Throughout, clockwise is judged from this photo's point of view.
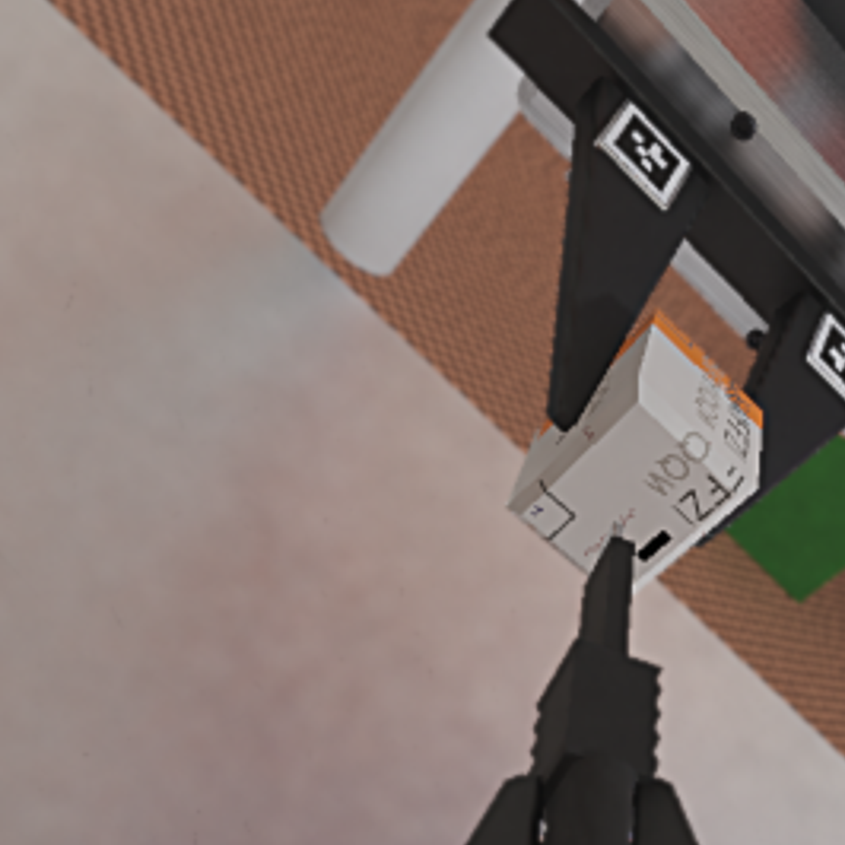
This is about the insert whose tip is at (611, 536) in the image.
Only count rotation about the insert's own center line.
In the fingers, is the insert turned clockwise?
yes
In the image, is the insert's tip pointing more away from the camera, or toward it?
away
